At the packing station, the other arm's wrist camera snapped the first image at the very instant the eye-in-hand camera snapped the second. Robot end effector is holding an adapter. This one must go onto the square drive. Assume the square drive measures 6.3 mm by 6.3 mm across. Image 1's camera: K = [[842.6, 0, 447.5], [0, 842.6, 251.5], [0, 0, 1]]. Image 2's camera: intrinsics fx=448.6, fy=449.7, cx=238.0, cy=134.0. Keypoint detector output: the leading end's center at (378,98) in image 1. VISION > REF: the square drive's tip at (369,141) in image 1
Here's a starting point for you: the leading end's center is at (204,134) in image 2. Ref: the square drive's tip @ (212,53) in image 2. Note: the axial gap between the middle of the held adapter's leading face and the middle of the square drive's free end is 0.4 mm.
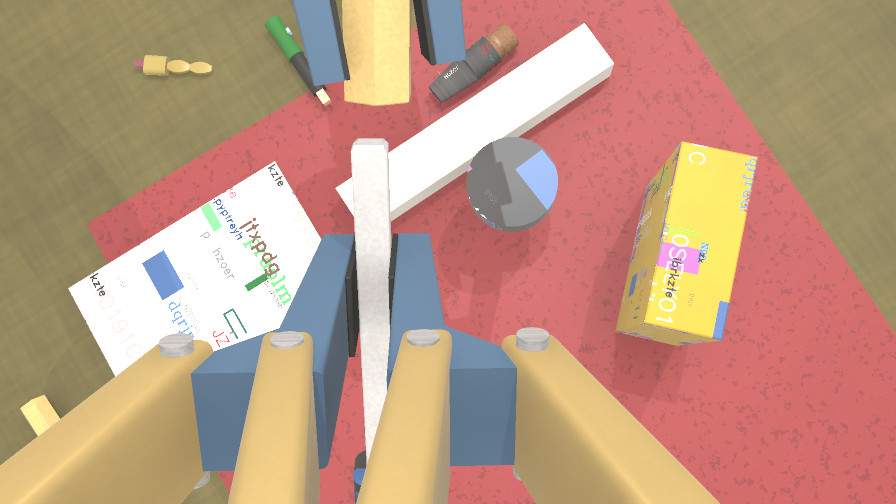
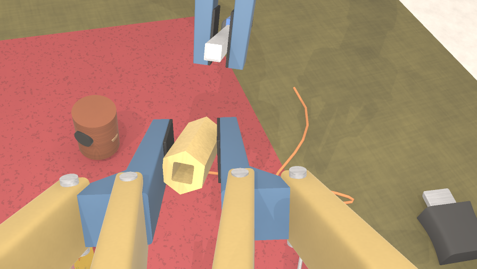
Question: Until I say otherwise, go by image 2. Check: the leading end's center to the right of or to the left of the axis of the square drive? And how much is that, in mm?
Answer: 3.7 mm left

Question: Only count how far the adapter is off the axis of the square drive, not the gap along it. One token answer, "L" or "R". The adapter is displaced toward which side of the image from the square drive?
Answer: L

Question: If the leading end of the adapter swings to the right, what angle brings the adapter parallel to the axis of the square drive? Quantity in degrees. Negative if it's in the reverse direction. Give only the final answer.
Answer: -2

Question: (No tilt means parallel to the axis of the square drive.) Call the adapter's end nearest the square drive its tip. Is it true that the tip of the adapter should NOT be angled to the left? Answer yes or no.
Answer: no

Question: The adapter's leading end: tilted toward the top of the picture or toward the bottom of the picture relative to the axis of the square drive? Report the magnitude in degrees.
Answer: 1° up

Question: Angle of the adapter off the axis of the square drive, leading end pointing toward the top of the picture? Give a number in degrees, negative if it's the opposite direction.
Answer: 1

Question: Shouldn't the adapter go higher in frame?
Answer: Yes

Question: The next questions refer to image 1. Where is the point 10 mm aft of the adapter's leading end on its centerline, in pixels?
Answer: (377,50)

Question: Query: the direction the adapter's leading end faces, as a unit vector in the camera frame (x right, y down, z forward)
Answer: [-0.02, 0.92, 0.38]

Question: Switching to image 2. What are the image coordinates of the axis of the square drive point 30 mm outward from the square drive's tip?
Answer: (197,68)

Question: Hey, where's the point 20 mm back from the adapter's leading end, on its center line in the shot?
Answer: (193,154)

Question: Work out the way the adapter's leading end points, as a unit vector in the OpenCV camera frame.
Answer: [0.12, -0.34, 0.93]

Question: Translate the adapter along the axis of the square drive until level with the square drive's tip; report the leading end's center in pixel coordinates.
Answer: (204,134)

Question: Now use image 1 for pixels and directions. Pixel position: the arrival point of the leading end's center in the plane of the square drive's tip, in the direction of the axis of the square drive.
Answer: (378,100)

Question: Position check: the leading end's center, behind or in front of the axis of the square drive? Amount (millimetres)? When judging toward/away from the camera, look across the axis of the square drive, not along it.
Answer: 31.8 mm behind
